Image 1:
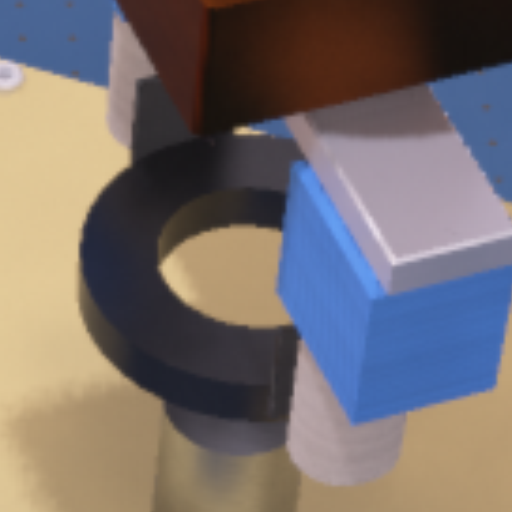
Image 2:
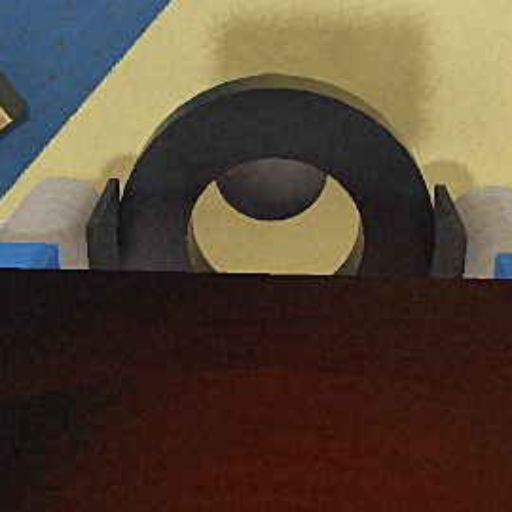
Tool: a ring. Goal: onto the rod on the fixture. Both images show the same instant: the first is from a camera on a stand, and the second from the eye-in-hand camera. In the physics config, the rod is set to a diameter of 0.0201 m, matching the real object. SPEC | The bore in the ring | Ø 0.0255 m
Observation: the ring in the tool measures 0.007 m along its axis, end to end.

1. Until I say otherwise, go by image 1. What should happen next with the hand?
It's lined up and straight, so push it straight on.
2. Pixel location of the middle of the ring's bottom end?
(250, 294)
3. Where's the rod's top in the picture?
(236, 400)
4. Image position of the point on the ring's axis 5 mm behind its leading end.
(253, 268)
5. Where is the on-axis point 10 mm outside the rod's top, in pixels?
(242, 350)
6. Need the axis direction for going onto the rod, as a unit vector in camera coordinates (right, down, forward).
[-0.04, 0.63, 0.78]
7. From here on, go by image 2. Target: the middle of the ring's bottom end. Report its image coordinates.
(275, 219)
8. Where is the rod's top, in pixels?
(270, 168)
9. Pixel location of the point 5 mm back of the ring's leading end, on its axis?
(275, 234)
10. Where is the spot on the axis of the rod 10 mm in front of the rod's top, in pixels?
(269, 191)
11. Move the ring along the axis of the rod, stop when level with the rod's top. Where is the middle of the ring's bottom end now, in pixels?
(276, 172)
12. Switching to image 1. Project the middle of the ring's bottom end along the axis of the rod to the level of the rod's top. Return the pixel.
(238, 394)
